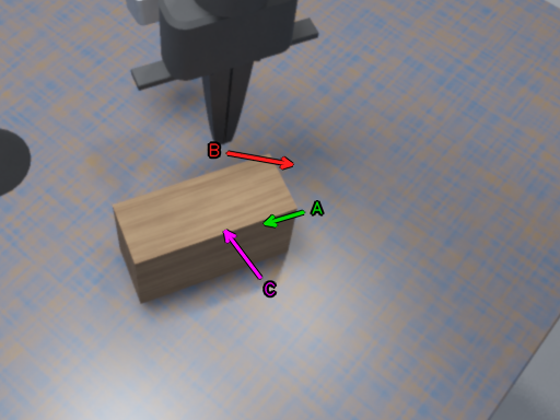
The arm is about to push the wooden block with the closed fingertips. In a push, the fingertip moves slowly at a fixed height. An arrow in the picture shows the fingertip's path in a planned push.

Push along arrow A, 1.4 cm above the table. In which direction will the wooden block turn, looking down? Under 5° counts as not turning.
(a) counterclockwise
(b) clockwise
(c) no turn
c
